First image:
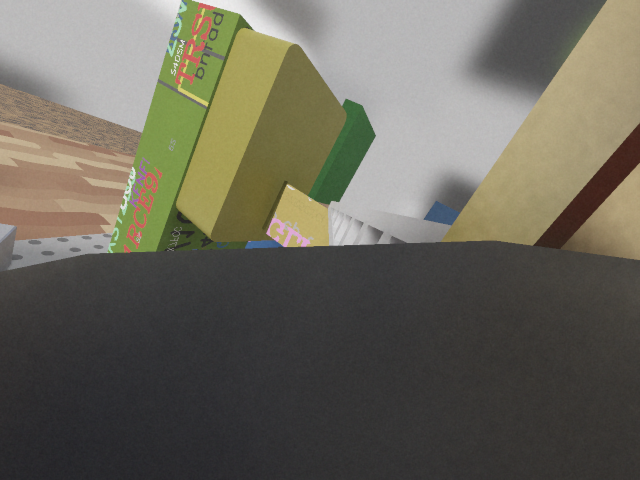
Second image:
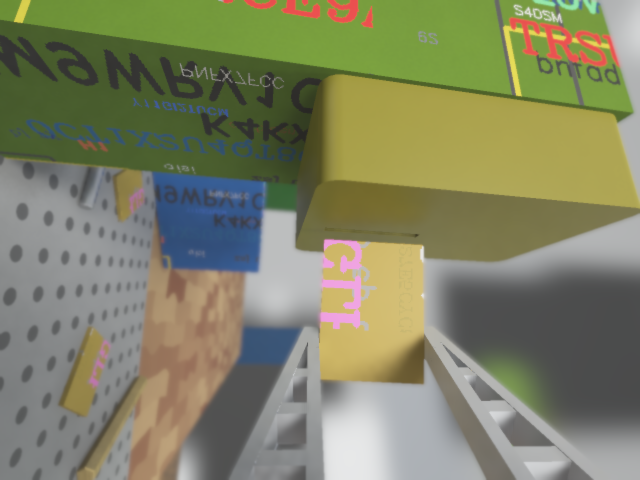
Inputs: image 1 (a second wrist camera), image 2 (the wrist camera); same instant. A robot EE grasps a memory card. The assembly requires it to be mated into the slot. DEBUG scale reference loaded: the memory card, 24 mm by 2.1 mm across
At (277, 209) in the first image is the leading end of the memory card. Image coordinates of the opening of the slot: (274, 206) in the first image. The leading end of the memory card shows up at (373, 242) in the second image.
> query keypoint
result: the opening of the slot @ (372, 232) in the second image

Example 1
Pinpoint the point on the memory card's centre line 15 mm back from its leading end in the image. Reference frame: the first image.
(304, 228)

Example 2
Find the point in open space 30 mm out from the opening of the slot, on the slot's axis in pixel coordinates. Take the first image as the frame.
(327, 243)

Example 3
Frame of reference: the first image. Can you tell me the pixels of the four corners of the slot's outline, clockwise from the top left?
(284, 180), (288, 181), (264, 230), (261, 230)

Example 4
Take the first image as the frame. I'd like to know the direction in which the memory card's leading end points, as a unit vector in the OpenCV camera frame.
[-0.80, -0.54, 0.26]

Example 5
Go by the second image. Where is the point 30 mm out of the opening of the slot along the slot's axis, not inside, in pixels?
(376, 359)

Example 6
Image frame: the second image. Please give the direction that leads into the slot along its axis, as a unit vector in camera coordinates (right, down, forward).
[0.02, -0.95, 0.30]

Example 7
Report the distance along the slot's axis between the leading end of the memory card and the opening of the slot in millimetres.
3.0 mm

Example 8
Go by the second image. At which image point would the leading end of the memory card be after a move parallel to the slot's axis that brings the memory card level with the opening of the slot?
(372, 231)

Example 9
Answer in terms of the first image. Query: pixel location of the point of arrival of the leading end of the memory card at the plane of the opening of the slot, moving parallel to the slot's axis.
(272, 206)

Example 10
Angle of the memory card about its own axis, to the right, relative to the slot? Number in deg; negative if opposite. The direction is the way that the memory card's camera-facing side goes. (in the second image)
-8.1

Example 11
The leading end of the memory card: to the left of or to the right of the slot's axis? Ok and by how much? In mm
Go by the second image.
0.2 mm right

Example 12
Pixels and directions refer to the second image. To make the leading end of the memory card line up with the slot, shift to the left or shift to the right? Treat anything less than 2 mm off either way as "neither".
neither

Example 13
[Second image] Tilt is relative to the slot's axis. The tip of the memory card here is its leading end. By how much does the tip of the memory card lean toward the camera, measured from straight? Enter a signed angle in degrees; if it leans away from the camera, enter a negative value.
5.2°

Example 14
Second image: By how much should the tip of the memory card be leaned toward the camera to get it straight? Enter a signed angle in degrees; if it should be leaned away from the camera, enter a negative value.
-5.2°

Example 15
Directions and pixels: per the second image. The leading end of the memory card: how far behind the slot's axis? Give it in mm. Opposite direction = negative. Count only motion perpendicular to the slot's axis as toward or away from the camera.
-1.1

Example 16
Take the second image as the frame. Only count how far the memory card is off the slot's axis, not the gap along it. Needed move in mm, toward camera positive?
-1.1 mm

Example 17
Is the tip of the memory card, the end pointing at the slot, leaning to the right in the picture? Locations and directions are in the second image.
Yes

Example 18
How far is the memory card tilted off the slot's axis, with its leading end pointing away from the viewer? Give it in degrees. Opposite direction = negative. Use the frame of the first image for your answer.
-6.0
